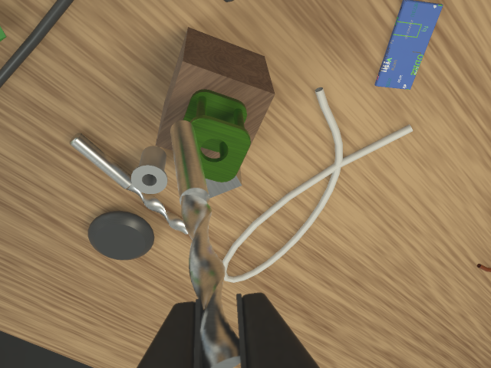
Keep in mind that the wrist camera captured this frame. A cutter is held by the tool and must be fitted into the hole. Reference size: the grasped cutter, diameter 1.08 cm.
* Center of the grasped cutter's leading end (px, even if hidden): [182, 129]
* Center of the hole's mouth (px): [214, 150]
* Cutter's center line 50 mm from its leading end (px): [194, 198]
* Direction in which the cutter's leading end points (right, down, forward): [-0.21, -0.60, 0.77]
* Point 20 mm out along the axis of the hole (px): [214, 174]
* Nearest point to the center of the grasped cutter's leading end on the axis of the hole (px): [214, 155]
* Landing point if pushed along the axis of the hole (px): [182, 124]
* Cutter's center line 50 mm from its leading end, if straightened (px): [173, 198]
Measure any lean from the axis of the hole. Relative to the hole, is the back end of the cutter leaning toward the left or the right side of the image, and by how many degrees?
Toward the right side, 8 degrees
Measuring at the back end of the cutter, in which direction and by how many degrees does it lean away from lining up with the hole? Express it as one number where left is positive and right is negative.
-8°
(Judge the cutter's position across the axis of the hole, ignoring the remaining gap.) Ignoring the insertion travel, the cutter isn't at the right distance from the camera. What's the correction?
Move it farther from the camera.
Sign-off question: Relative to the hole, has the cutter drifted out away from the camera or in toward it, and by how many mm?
In toward the camera, 13.0 mm
